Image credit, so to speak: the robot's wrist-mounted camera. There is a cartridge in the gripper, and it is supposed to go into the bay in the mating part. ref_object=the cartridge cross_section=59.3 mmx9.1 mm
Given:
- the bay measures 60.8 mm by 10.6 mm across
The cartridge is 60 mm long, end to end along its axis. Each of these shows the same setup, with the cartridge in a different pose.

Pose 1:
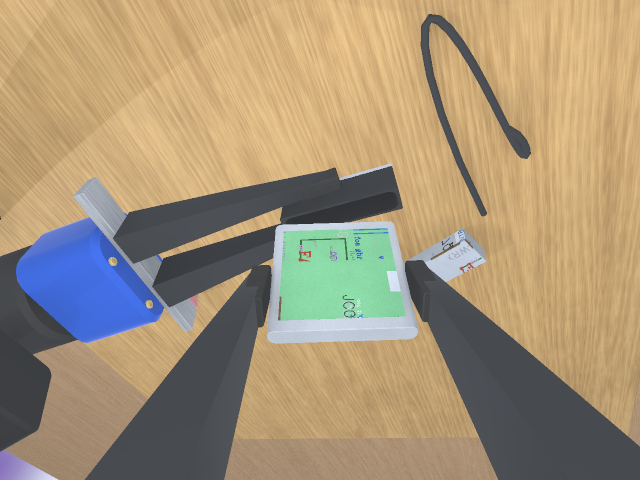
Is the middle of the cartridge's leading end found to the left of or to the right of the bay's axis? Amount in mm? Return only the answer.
left, 2.8 mm
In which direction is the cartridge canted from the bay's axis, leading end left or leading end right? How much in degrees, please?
left, 2°
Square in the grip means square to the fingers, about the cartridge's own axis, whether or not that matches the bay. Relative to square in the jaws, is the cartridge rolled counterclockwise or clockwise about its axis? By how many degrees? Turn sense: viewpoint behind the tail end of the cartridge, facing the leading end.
0°
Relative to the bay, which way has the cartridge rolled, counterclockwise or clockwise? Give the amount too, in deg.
clockwise, 17°
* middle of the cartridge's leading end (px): x=335, y=229

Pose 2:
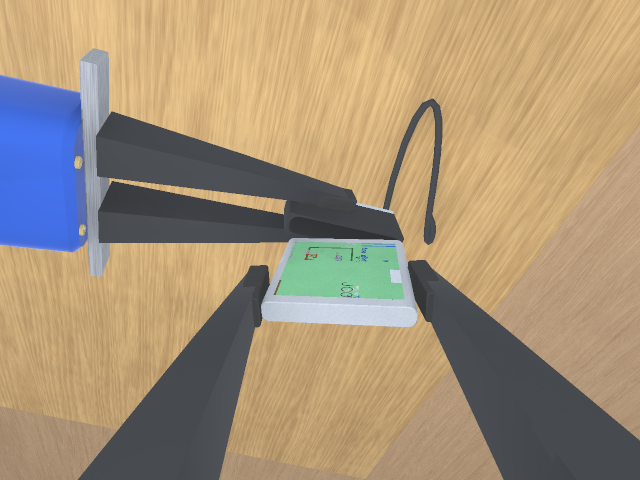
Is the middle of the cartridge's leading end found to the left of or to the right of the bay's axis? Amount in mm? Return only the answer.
left, 1.3 mm
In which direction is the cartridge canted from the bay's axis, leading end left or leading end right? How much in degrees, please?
right, 7°
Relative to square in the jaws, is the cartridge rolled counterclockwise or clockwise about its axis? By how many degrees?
0°
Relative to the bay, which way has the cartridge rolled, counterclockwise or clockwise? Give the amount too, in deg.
counterclockwise, 19°
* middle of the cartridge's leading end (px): x=344, y=246

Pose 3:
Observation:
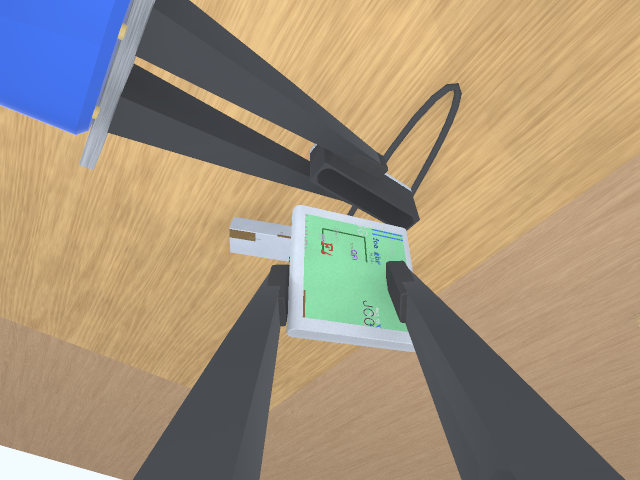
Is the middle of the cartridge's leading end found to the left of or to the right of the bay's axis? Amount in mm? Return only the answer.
left, 9.6 mm
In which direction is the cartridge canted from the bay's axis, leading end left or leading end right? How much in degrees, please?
right, 3°
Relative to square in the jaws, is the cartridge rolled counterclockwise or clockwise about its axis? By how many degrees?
clockwise, 21°
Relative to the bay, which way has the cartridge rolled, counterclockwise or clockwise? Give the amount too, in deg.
counterclockwise, 16°
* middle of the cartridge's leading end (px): x=351, y=221

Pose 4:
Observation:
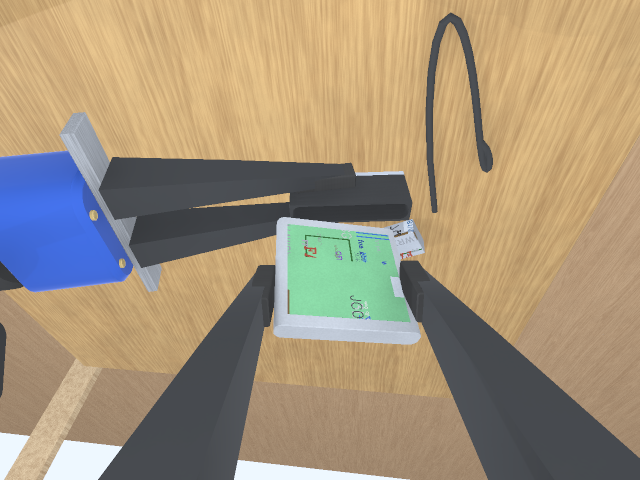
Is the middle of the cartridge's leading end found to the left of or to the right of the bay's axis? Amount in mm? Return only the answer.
left, 8.1 mm
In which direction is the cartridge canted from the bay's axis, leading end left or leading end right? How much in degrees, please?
left, 2°
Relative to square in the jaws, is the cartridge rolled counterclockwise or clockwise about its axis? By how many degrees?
clockwise, 13°
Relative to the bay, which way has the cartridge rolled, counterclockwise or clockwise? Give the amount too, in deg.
clockwise, 13°
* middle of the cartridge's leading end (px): x=336, y=229
